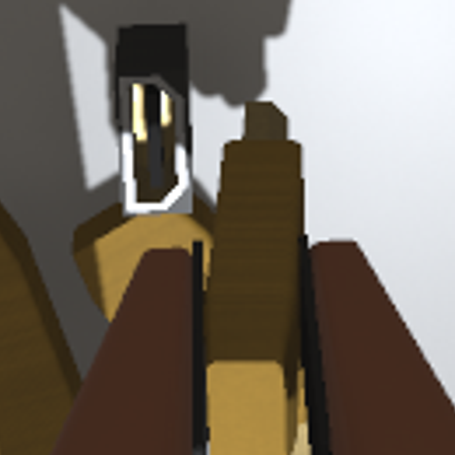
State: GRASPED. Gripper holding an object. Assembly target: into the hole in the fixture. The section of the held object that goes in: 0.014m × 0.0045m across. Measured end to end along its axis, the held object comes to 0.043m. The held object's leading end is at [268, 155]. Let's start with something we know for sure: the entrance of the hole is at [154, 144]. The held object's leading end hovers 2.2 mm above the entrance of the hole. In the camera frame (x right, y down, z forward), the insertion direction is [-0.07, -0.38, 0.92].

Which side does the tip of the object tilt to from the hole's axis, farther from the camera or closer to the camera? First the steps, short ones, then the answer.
Tip at [268, 155]
30 mm back along its center line: [254, 328]
If it were straight, that would be at [280, 299]
The difference has a component of 29.9 px farther from the camera
At about 9.2 px/mm, that's 29.9 / 9.2 = 3.2 mm
Its tail end leans asin(3.2 / 30) = 6° that way, so its tip points closer to the camera
=> closer
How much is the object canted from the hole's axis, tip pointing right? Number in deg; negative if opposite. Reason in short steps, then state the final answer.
Tip at [268, 155]
30 mm back along its center line: [254, 328]
If it were straight, that would be at [280, 299]
The difference has a component of 25.9 px left
At about 10.67 px/mm, that's 25.9 / 10.67 = 2.4 mm
Its tail end leans asin(2.4 / 30) = 5° that way, so its tip points right
=> 5
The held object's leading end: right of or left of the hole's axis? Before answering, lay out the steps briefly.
Tip at [268, 155], hole at [154, 144]
Gap along the axis ≈ 2.2 mm
Pushed straight in, it lands at [268, 146]
Its miss has a component of 114.0 px right
Scale that way ≈ 9.21 px/mm
Offset = 114.0 / 9.21 = 12.4 mm
=> right
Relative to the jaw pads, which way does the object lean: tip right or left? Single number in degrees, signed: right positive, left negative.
5
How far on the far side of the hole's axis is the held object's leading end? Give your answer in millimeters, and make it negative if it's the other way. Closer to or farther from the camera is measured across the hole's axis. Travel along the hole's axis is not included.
0.6
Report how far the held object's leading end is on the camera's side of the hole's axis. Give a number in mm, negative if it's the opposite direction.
-0.6
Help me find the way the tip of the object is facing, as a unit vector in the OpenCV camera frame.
[0.01, -0.48, 0.88]
